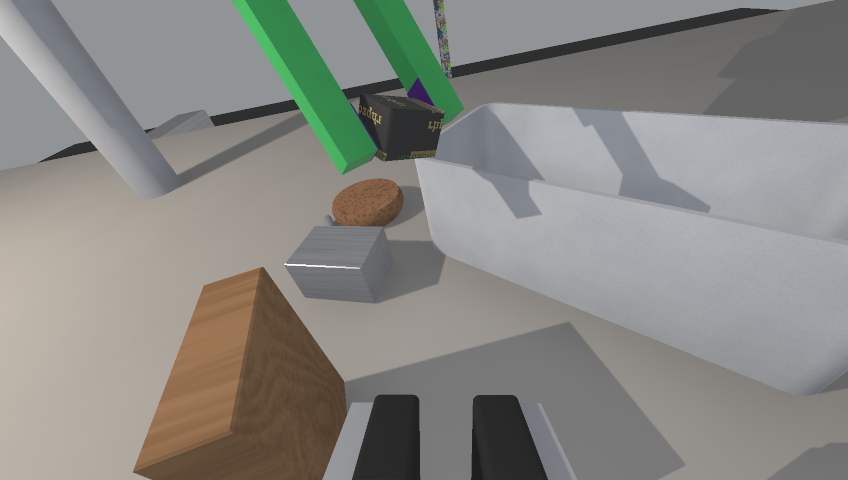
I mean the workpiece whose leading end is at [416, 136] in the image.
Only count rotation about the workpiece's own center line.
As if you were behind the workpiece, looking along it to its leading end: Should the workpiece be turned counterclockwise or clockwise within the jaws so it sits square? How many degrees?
clockwise, 21°

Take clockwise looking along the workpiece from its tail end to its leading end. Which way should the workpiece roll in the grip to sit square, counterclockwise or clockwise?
clockwise

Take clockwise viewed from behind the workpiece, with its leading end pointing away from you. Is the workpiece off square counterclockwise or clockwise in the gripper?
counterclockwise

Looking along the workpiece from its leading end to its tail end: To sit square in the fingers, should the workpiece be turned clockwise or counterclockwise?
counterclockwise
